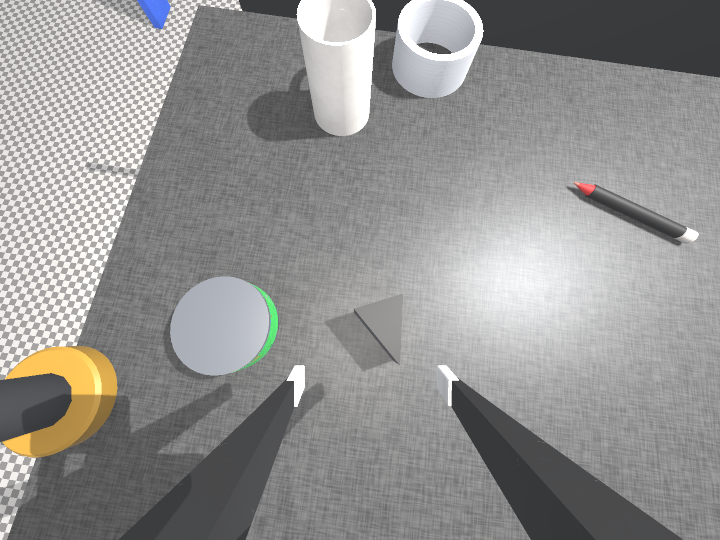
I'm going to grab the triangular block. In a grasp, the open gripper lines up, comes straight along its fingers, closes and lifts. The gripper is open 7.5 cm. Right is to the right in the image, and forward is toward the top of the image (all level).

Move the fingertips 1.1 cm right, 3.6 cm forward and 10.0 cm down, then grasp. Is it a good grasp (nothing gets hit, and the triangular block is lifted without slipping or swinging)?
Yes

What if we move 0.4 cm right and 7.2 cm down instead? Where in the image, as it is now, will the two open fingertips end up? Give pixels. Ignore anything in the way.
(324, 363) and (415, 363)

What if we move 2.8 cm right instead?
(354, 376) and (484, 376)
